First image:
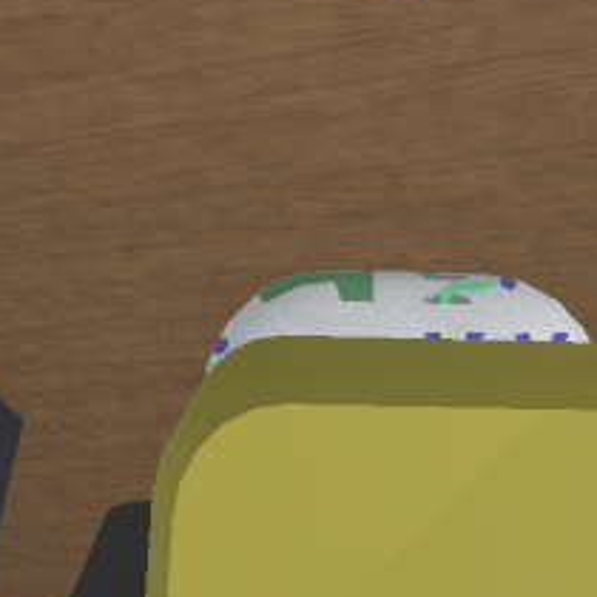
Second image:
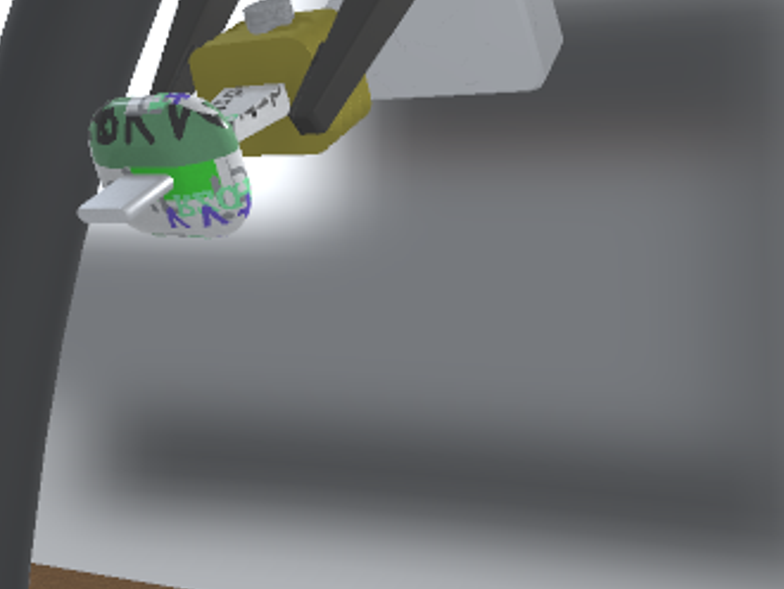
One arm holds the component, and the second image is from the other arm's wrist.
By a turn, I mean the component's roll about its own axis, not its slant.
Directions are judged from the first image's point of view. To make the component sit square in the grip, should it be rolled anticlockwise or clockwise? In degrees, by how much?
5 degrees anticlockwise
